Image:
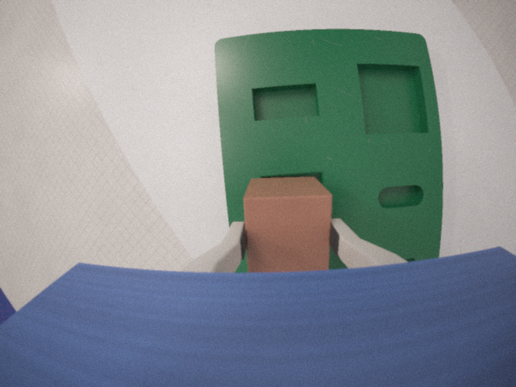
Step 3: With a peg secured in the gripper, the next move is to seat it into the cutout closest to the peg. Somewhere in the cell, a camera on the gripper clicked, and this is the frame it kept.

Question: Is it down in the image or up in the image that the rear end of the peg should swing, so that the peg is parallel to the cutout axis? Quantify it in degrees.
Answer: up, 5°
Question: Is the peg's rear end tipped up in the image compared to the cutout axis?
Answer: no
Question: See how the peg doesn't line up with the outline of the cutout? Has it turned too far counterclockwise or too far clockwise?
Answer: clockwise
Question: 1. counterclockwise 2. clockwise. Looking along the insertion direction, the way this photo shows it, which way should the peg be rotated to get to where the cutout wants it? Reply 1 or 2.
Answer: 1
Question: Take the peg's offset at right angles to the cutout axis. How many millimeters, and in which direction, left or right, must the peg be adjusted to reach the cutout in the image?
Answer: 7.0 mm, right
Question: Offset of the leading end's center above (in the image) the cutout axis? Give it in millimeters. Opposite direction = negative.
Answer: -0.6
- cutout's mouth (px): (293, 205)
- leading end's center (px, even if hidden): (283, 207)
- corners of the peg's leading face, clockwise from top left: (252, 179), (312, 177), (311, 234), (255, 235)
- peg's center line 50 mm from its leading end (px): (288, 237)
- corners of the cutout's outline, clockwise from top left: (261, 177), (322, 172), (324, 231), (266, 236)
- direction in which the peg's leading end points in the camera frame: [0.04, -0.22, 0.97]
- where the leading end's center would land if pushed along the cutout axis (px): (283, 206)
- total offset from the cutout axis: 7.0 mm
